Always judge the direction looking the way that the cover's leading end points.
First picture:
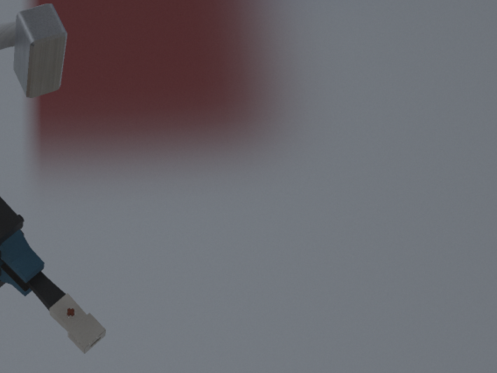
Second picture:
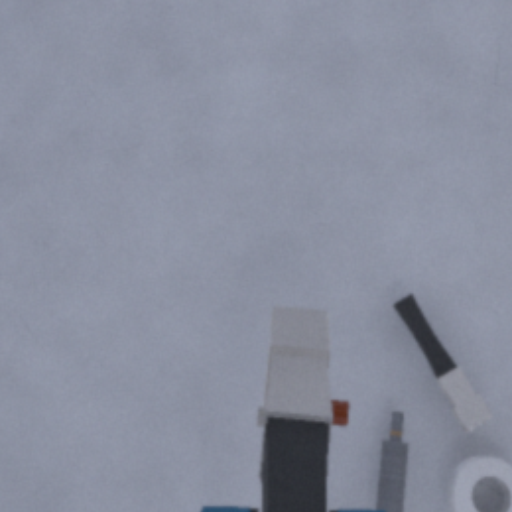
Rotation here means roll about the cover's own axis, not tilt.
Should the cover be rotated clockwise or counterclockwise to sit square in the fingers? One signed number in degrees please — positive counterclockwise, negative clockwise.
5

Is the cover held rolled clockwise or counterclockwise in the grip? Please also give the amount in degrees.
5° clockwise
